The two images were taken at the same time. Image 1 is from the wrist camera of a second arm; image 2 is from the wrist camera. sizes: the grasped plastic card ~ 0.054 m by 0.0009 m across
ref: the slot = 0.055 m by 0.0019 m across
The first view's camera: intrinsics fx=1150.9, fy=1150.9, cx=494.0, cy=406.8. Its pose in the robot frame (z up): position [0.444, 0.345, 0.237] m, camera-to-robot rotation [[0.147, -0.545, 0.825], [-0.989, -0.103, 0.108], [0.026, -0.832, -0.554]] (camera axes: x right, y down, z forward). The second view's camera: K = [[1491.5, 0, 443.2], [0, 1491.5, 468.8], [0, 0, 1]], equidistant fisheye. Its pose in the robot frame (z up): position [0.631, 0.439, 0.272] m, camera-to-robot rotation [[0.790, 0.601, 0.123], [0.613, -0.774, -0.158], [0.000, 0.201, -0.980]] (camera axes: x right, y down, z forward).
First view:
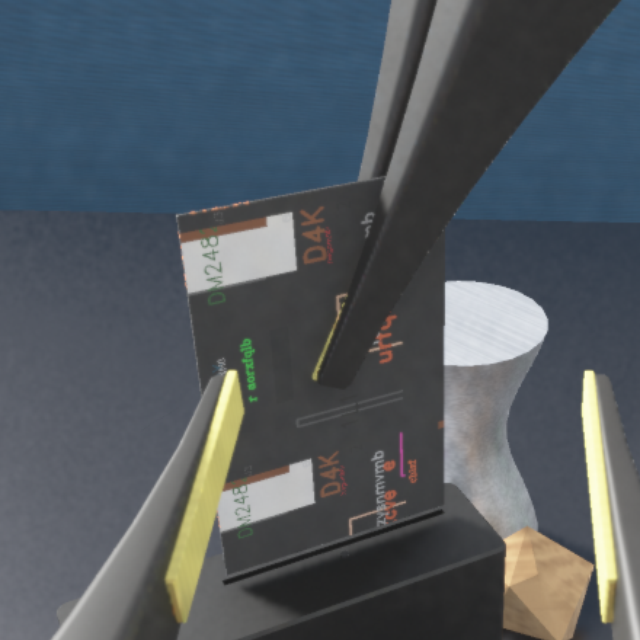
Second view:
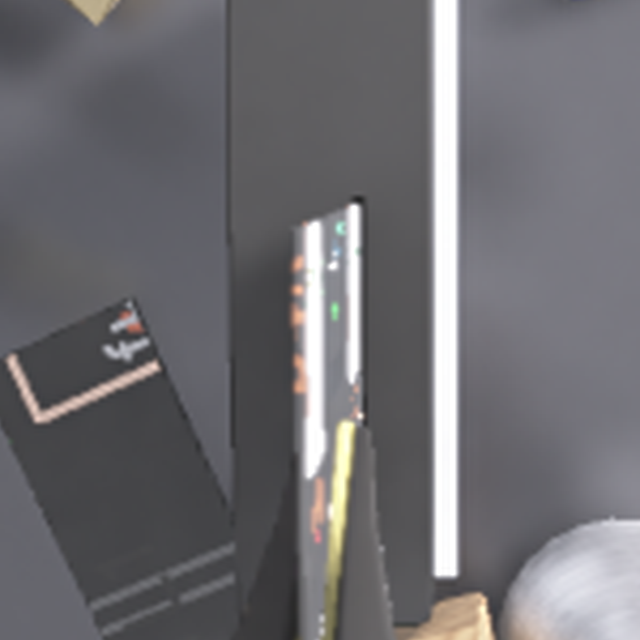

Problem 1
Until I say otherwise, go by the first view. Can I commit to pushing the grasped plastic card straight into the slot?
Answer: Yes. It's lined up and straight, so push it straight in.
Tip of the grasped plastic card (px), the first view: x=339, y=538
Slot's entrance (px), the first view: x=338, y=545
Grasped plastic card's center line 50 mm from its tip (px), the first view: x=327, y=352
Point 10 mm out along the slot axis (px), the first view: x=336, y=511
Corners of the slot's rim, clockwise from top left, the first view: x=224, y=579, x=440, y=509, x=443, y=513, x=226, y=585
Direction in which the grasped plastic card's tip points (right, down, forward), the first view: [-0.03, 0.83, 0.55]
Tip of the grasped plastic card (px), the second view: x=358, y=395
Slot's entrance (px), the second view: x=359, y=390
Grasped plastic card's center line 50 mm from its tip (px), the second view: x=333, y=466
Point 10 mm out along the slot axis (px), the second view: x=355, y=401
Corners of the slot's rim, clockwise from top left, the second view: x=351, y=200, x=364, y=200, x=367, y=573, x=355, y=573
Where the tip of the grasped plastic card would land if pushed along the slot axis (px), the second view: x=359, y=393
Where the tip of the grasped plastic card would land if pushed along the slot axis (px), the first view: x=339, y=544
